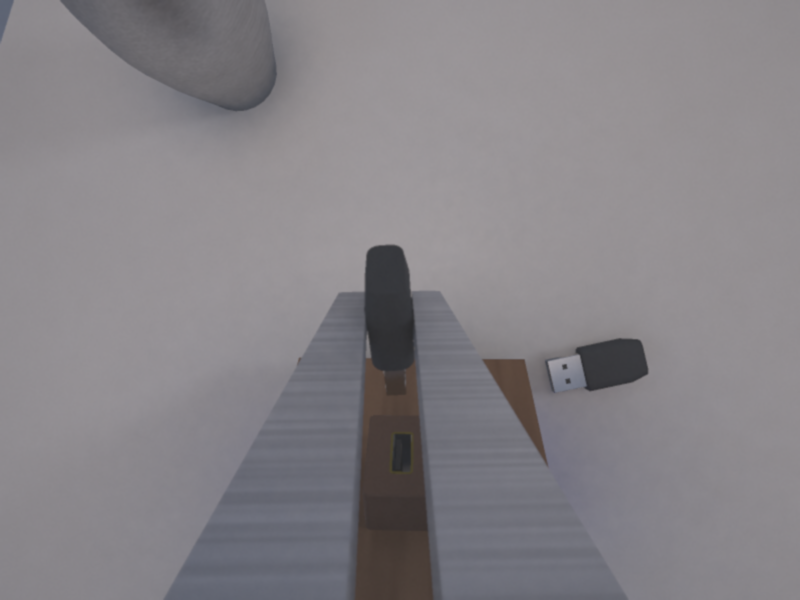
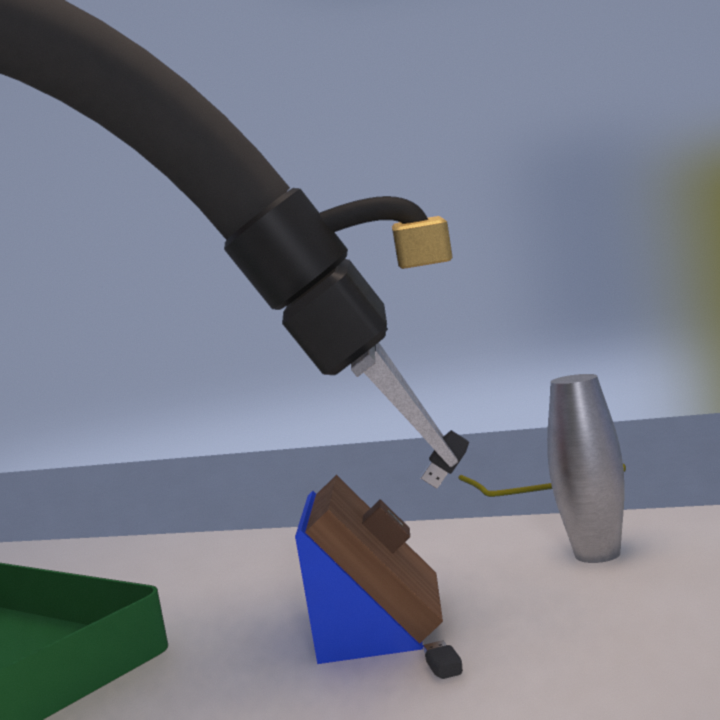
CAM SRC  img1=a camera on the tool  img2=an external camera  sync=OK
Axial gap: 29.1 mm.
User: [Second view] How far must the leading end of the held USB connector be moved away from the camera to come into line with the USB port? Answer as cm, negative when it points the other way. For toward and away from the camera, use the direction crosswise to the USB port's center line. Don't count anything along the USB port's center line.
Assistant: -0.05

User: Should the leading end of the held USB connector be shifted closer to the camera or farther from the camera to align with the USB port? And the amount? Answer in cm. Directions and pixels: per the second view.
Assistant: 0.05 cm closer

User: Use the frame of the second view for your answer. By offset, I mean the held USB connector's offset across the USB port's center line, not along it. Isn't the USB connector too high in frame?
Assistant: Yes

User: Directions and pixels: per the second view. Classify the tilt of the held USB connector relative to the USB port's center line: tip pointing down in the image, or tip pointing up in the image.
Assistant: Down

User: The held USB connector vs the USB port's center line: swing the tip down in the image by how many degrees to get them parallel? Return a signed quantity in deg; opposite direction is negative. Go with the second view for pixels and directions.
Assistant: -12
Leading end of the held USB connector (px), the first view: [395, 373]
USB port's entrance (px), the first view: [401, 452]
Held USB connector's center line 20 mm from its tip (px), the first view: [390, 317]
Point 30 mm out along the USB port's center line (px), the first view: [399, 367]
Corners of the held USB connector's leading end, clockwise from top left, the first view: [385, 353], [404, 352], [406, 395], [386, 396]
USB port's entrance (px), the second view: [395, 517]
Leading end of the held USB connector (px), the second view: [428, 482]
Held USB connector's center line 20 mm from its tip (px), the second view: [447, 455]
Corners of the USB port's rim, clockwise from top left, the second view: [388, 509], [402, 523], [402, 525], [388, 511]
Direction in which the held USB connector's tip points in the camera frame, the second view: [-0.55, 0.83, 0.10]
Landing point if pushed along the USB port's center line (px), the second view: [394, 515]
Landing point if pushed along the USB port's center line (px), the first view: [398, 455]

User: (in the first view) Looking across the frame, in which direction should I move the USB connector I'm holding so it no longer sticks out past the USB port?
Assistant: To the right.

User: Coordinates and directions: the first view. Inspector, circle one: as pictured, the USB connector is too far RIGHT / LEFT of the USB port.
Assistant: Left
